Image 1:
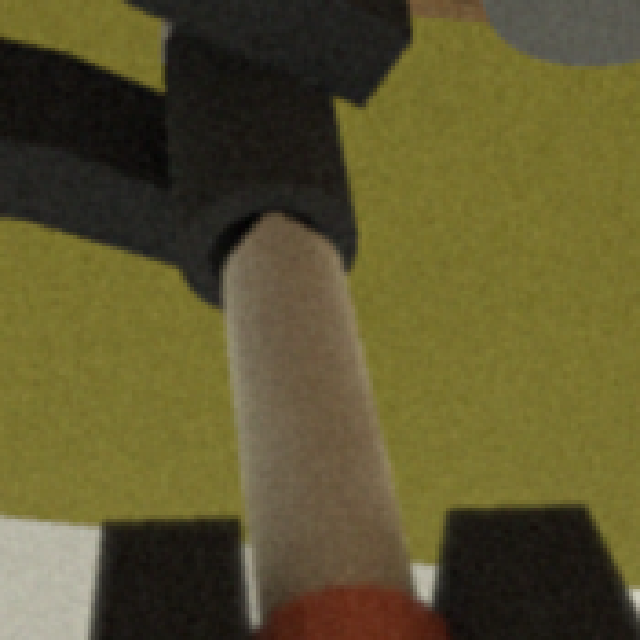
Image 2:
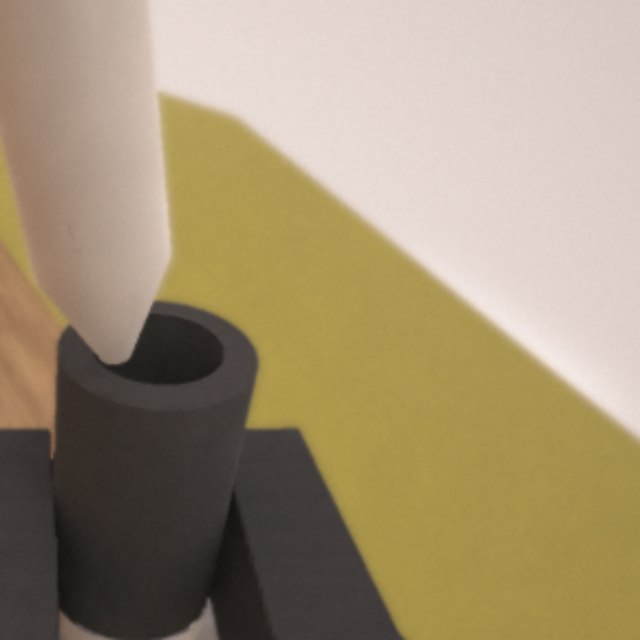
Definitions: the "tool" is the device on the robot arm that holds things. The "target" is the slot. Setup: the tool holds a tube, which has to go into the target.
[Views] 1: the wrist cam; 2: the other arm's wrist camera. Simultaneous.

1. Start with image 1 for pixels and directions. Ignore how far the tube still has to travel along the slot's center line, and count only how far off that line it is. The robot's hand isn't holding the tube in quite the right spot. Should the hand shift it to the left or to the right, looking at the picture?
It should shift it to the left.
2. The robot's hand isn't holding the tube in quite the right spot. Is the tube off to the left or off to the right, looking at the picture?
It's off to the right.
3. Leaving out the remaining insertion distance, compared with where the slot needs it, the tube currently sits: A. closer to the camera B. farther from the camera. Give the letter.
A
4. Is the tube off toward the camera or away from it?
toward
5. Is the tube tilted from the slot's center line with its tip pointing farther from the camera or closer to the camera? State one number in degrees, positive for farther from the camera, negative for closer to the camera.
13.7
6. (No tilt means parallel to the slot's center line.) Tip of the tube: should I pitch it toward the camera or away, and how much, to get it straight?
Toward, 13.7°
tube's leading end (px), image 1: (273, 225)
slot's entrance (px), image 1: (268, 255)
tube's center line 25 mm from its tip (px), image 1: (297, 368)
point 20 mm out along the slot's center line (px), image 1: (287, 402)
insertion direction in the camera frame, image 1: [-0.04, -0.85, 0.53]
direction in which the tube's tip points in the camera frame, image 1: [-0.01, -0.70, 0.72]
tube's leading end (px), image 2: (115, 353)
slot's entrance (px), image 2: (157, 347)
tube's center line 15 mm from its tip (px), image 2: (93, 213)
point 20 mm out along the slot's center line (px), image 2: (182, 135)
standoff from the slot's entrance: 0.5 mm
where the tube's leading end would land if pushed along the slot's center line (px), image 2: (115, 358)
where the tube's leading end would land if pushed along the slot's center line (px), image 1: (273, 222)
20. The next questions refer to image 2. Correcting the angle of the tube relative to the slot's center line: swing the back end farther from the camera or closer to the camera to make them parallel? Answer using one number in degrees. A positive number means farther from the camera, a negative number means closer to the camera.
9.3
